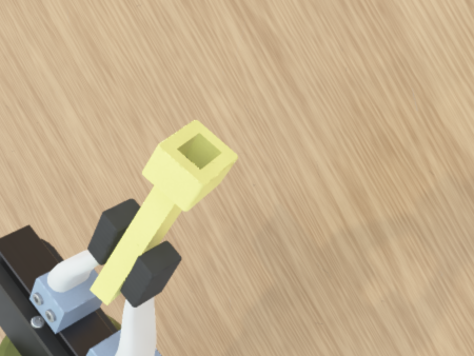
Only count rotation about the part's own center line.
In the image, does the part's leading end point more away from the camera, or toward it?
Toward
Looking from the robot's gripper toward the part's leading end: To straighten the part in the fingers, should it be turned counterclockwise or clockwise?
Counterclockwise
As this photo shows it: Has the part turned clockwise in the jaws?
No
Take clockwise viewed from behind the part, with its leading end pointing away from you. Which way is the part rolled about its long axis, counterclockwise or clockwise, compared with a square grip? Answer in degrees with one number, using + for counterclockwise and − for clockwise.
-12
